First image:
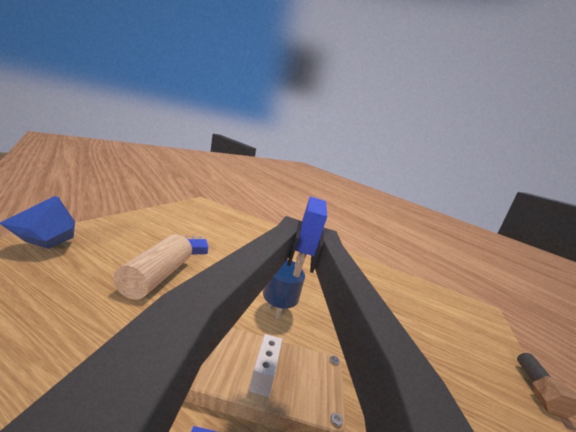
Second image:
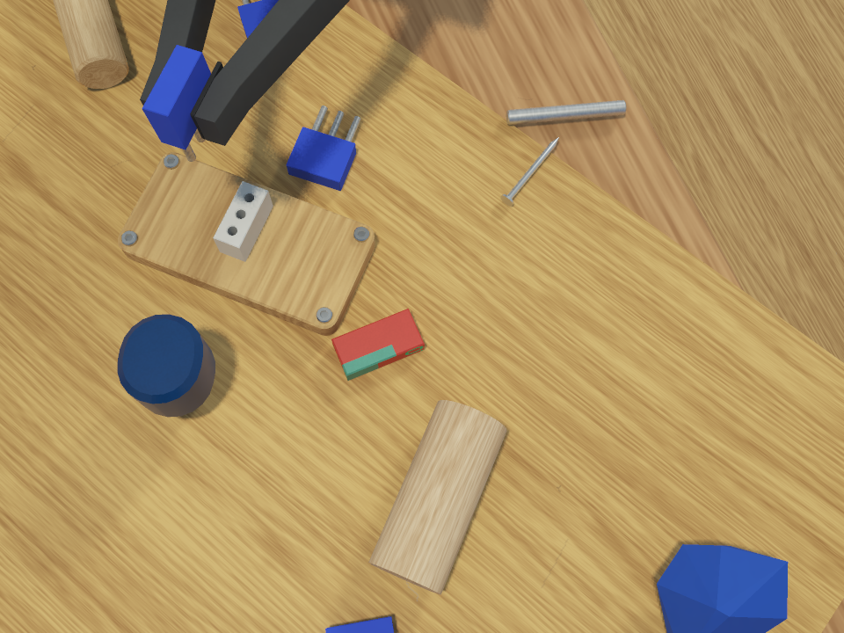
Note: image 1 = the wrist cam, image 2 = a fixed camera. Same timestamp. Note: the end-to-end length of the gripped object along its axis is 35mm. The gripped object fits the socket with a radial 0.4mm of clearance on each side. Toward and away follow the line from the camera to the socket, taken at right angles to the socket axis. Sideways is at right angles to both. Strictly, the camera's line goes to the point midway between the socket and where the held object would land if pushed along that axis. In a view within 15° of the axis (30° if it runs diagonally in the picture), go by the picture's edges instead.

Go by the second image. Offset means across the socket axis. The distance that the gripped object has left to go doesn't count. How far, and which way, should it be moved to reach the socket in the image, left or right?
2.8 mm right
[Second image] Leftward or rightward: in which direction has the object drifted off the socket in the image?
Leftward
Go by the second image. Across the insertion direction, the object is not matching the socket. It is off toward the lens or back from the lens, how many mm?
Back from the lens, 2.9 mm.
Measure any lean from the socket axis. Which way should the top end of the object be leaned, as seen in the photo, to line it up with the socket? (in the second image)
Right
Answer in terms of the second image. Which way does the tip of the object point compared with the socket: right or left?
Right
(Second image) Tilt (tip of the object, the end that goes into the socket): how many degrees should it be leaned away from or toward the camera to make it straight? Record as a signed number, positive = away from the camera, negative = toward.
3°
